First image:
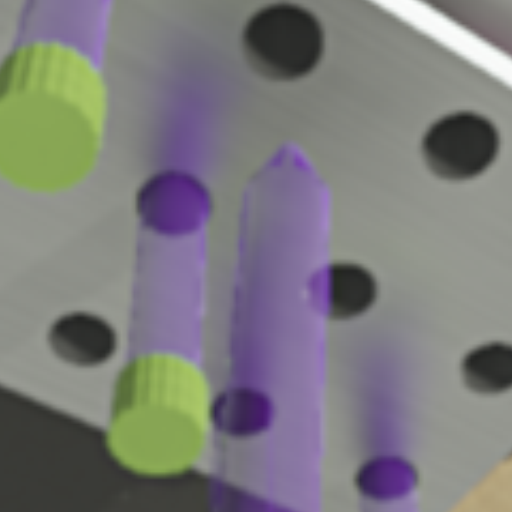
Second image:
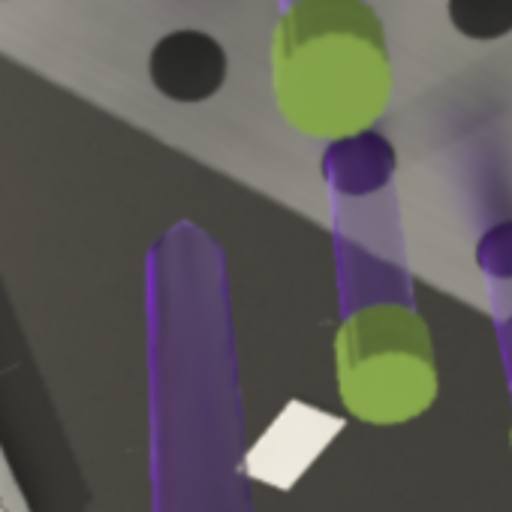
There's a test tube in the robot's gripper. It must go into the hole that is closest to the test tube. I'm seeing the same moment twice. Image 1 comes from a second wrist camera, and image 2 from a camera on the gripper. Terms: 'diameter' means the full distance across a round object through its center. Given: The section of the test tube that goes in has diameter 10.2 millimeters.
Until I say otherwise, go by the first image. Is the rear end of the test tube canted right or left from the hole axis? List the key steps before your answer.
Tip at [288, 151]
50 mm back along its center line: [270, 460]
If it were straight, that would be at [296, 426]
The difference has a component of 26.4 px left
At about 9.92 px/mm, that's 26.4 / 9.92 = 2.7 mm
Its rear end leans asin(2.7 / 50) = 3° that way, so its tip points right
Answer: left

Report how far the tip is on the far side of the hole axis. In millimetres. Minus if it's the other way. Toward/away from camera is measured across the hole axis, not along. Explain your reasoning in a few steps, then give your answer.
The first image: tip at [288, 151], hole at [283, 43]
The second image: tip at [183, 228], hole at [188, 66]
Let g be the gap along the axis, d the offset away from the first image's camera, and s the offset to the right in the first image
s ≈ 0.4 mm
In the first image it looks 12.7 mm out along the axis: 0.47 g + 0.88 d = 12.7
In the second image it looks 20.9 mm out along the axis: 0.48 g - 0.87 d + 0.06 s = 20.9
Solving: g = 35.4 mm, d = -4.5 mm
Answer: -4.5

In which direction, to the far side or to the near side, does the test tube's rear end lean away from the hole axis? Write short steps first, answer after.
Tip at [288, 151]
50 mm back along its center line: [270, 460]
If it were straight, that would be at [296, 426]
The difference has a component of 35.2 px to the far side
At about 7.22 px/mm, that's 35.2 / 7.22 = 4.9 mm
Its rear end leans asin(4.9 / 50) = 6° that way, so its tip points to the near side
Answer: far side

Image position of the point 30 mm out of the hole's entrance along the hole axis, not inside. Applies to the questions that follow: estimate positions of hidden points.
[285, 158]

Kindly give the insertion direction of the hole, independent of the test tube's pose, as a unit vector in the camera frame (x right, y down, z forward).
[0.00, -0.73, 0.68]

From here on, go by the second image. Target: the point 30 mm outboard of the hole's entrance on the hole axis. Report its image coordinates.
[185, 178]

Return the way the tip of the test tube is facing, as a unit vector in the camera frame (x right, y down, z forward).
[-0.05, -0.66, 0.75]

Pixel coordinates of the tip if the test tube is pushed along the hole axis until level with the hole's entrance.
[186, 92]

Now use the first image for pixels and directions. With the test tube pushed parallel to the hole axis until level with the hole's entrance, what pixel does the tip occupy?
[285, 14]
